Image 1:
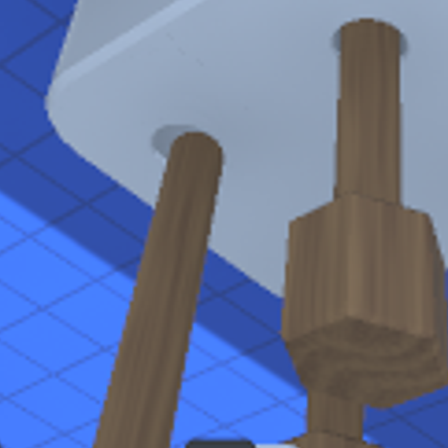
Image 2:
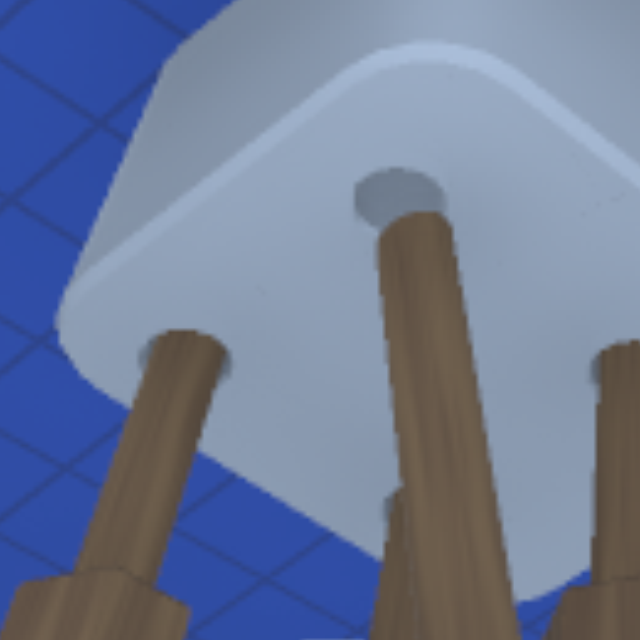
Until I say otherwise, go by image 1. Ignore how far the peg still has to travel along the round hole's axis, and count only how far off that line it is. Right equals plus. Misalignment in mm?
1.8 mm
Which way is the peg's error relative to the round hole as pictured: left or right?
Right
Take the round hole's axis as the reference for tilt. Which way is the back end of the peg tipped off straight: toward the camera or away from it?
The back end is tipped toward the camera.
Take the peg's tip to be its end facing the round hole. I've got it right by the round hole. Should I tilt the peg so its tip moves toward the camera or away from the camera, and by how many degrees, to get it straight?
Tip toward the camera, 16°
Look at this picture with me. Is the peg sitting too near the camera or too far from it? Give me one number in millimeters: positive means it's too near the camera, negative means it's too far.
+2.0 mm
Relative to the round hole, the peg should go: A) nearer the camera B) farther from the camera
B
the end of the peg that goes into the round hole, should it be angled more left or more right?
left
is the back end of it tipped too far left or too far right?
left
